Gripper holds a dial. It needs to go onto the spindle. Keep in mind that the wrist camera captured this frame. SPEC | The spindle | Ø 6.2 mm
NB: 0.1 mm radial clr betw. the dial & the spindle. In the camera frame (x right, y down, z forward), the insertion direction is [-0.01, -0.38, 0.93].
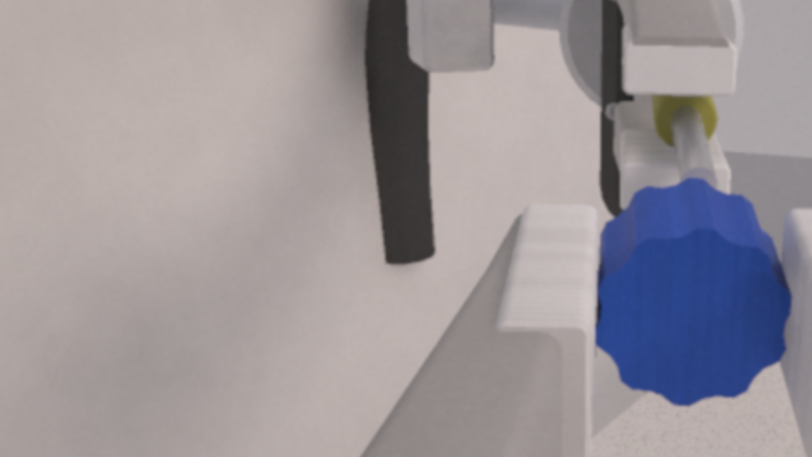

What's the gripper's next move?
Move the dial 4 mm right and 1 mm away from the camera. Then guide it straight on.
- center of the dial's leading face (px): (684, 261)
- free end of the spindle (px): (699, 184)
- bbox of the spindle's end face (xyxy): [680, 167, 717, 201]
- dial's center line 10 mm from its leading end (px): (689, 293)
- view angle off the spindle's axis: 21°
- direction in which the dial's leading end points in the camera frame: [-0.01, -0.38, 0.93]
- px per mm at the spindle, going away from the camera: 5.6
